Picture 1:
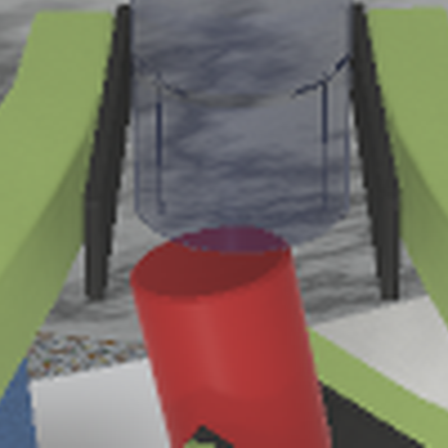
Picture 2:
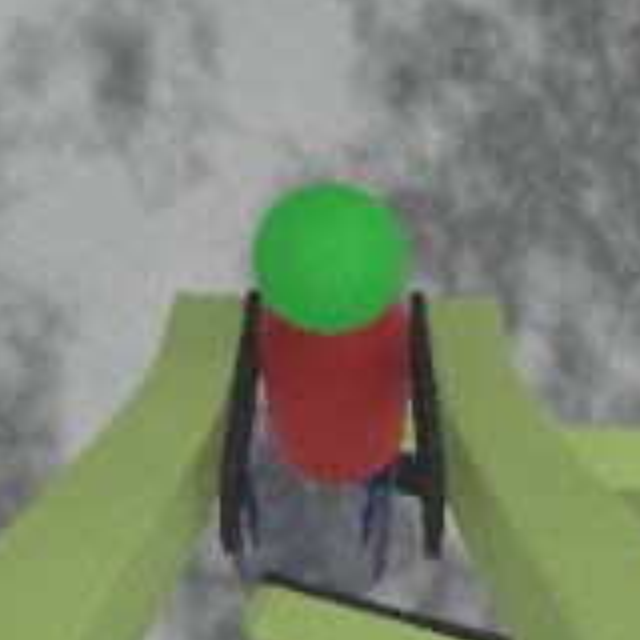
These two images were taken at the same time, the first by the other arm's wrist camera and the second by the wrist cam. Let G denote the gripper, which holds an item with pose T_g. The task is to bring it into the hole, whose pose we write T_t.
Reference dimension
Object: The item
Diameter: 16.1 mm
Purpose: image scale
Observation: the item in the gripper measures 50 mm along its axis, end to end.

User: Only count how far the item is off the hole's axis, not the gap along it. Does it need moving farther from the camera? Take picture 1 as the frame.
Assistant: Yes.

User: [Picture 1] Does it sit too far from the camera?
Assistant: No.

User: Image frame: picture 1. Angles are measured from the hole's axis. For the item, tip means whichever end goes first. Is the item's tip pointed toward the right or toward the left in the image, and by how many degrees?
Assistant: Toward the left, 10°

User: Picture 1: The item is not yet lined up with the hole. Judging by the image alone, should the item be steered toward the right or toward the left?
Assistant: Toward the right

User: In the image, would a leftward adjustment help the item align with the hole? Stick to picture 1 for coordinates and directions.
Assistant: No

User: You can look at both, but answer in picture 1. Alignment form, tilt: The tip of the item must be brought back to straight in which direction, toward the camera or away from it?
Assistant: The tip must be brought back 2° toward the camera.

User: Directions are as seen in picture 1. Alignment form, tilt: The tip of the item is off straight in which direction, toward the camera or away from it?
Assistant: The tip is off straight by 2° away from the camera.

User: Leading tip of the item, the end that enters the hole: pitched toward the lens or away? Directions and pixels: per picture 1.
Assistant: Away
